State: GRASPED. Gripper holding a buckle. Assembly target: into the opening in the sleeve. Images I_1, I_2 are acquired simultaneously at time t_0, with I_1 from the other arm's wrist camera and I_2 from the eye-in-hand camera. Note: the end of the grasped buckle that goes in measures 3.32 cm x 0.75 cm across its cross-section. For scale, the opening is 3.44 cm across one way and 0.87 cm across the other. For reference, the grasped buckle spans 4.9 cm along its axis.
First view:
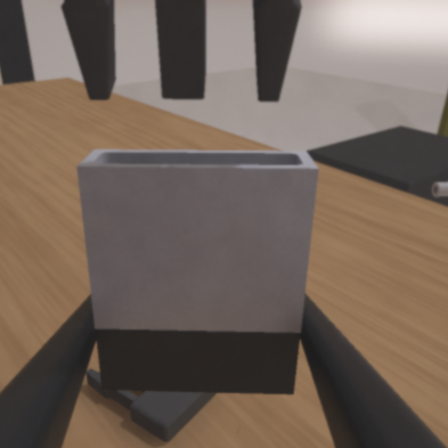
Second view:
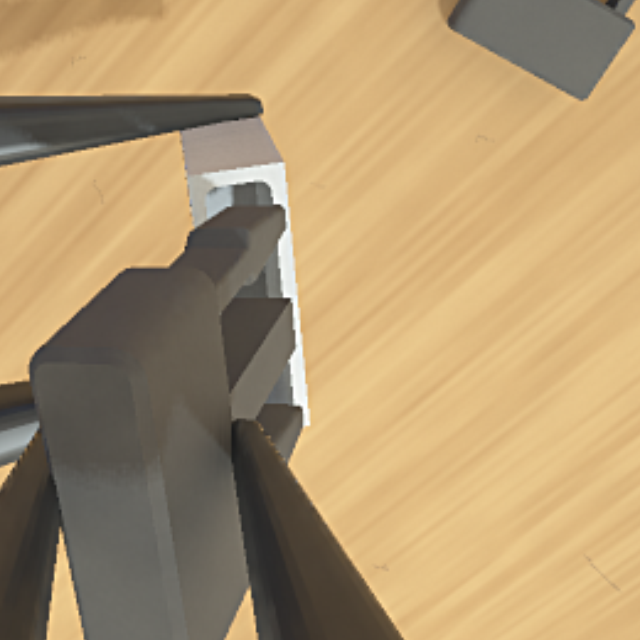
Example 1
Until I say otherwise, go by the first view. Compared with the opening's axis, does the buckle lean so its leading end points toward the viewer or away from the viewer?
away

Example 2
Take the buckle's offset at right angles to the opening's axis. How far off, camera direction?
1.1 mm too far from the camera.

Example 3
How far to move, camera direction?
1.1 mm toward the camera.

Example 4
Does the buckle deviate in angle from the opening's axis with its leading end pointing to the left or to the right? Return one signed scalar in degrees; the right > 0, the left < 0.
+1

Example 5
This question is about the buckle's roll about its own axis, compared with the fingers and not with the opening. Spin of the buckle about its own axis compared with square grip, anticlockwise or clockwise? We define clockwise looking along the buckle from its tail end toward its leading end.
anticlockwise

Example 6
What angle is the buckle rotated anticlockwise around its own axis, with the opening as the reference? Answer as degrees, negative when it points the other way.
-1
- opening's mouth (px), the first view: (198, 158)
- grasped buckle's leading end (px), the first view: (184, 89)
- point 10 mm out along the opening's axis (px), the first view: (198, 95)
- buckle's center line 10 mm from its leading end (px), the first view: (182, 24)
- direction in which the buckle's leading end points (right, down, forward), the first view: [0.01, 0.67, 0.74]
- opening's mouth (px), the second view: (251, 307)
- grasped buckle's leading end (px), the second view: (265, 321)
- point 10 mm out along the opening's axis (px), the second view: (259, 335)
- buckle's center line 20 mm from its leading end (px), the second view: (217, 393)
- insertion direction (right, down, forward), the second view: [-0.01, -0.41, 0.91]
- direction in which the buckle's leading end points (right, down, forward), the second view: [0.35, -0.43, 0.83]
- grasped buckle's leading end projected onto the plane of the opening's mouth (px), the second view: (257, 291)
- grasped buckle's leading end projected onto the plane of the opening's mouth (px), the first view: (185, 156)

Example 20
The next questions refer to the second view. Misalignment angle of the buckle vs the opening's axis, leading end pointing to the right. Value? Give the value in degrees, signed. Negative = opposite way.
+21

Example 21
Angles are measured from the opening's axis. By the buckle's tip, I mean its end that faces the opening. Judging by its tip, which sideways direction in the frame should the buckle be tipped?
Left
